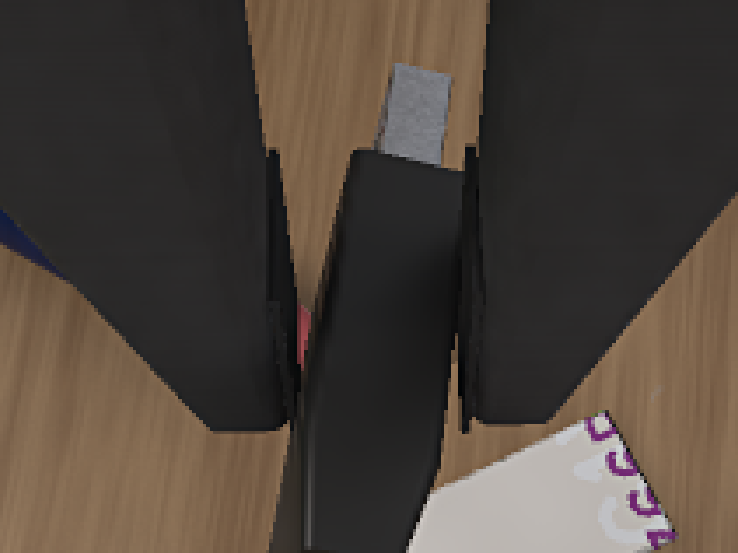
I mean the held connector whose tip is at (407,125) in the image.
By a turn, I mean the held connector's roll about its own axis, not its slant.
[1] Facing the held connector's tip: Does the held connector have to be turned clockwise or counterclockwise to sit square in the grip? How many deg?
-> 12 degrees clockwise
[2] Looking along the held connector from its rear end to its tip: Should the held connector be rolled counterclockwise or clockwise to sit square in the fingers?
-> counterclockwise
